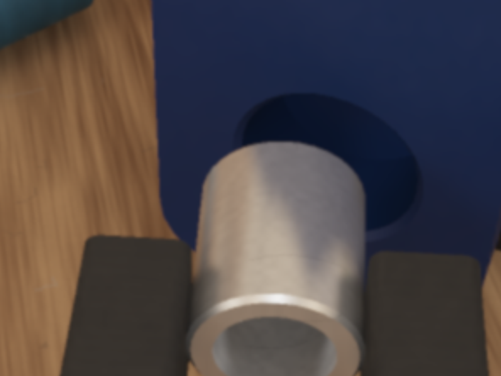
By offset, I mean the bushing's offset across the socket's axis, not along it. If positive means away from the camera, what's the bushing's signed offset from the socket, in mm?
-3 mm

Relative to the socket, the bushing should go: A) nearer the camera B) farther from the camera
B

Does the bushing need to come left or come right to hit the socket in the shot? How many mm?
Right, 3 mm

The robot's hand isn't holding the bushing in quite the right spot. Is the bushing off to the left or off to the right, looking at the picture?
It's off to the left.

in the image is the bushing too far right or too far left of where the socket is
too far left

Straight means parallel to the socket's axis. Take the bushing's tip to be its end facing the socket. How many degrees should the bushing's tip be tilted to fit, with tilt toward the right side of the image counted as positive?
16°

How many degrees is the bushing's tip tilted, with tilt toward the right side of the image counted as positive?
-16°
